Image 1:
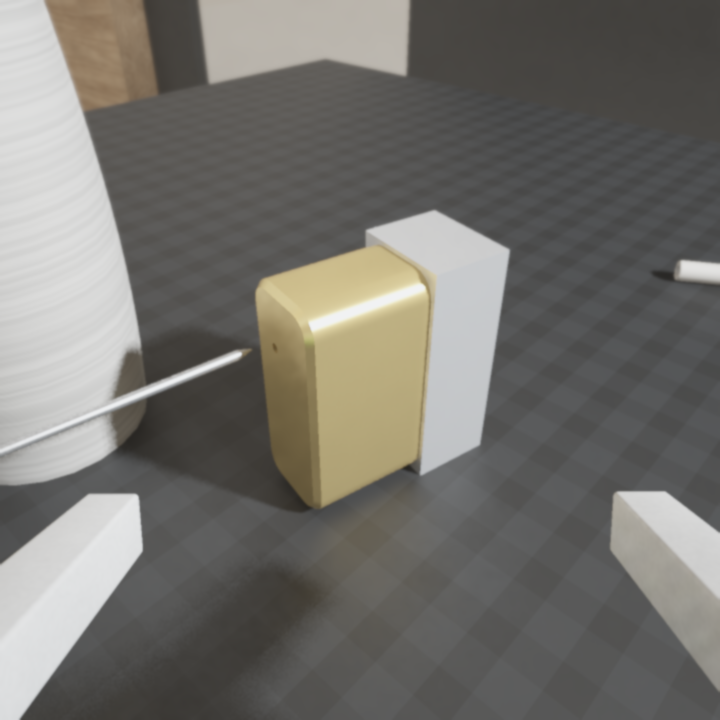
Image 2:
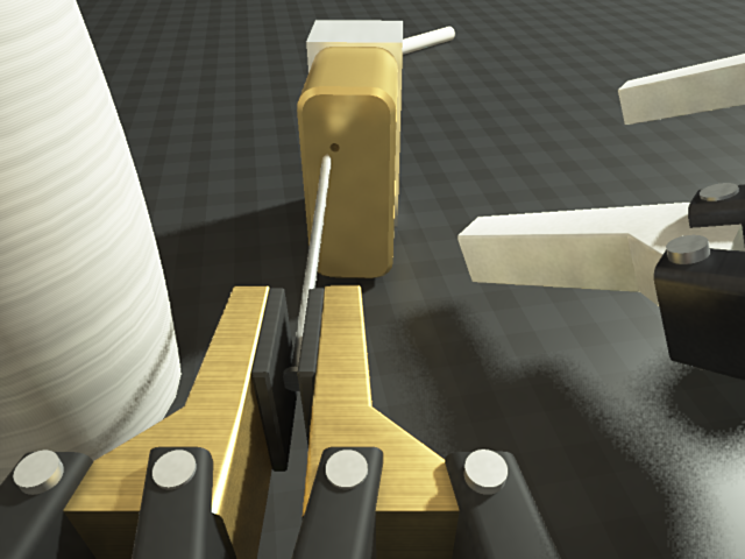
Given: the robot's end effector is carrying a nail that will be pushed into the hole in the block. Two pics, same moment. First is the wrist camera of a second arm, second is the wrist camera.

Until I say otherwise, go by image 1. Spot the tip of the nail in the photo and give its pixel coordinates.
[251, 349]
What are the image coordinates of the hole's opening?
[275, 348]
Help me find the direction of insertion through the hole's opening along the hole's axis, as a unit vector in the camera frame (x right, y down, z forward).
[0.83, -0.33, 0.46]
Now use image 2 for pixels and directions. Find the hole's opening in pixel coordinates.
[334, 147]
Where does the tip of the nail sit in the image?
[327, 153]
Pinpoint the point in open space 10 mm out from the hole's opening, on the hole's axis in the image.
[330, 166]
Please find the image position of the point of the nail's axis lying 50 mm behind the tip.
[309, 284]
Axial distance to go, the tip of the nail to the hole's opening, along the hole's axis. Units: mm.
5 mm
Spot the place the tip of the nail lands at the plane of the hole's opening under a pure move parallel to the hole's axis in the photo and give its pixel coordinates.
[329, 144]
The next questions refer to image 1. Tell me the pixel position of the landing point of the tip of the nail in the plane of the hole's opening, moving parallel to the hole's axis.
[272, 342]
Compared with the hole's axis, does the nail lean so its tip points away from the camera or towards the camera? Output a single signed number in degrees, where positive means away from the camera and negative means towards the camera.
1
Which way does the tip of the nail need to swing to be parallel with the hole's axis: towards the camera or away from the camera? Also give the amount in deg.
Towards, 1 degree
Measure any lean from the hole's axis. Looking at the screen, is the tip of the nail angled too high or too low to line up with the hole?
Too high
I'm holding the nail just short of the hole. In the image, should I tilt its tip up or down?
Down
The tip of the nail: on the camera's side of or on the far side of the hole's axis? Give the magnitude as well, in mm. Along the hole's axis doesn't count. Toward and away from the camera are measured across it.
Far side, 1 mm
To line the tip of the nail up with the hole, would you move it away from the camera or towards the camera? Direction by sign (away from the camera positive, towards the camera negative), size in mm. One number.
-1
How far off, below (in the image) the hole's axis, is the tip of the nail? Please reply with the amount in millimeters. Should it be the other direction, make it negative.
-2
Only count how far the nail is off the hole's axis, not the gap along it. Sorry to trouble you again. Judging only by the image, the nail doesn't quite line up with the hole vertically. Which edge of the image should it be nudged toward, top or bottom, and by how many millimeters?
Bottom, 2 mm
